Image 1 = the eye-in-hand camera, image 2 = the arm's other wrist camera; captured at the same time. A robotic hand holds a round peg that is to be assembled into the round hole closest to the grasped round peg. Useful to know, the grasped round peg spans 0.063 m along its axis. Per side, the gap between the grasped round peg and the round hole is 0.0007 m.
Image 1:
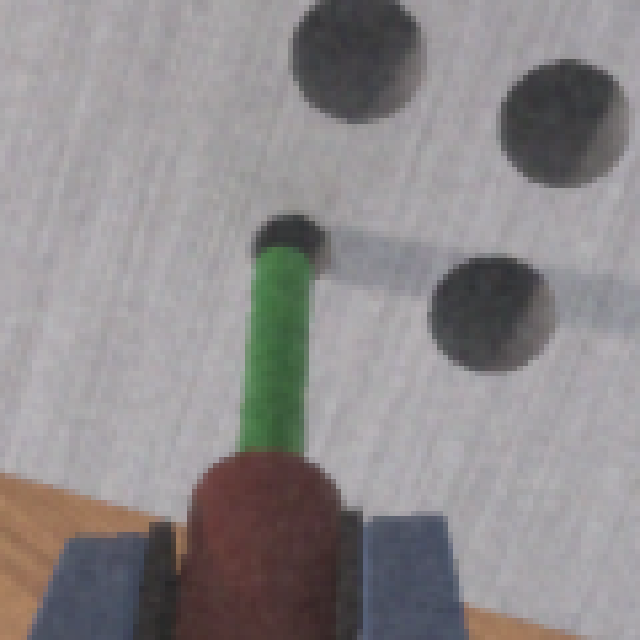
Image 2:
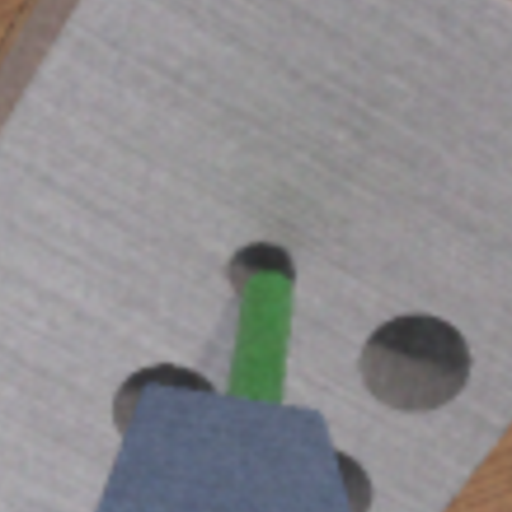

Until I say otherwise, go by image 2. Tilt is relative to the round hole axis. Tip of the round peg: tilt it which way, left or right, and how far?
3° to the left
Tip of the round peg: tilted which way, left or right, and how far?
3° to the right
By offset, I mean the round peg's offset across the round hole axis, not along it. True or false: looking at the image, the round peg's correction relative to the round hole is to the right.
False
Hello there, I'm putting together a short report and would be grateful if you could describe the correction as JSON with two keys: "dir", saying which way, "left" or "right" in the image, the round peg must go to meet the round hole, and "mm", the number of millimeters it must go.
{"dir": "left", "mm": 1}
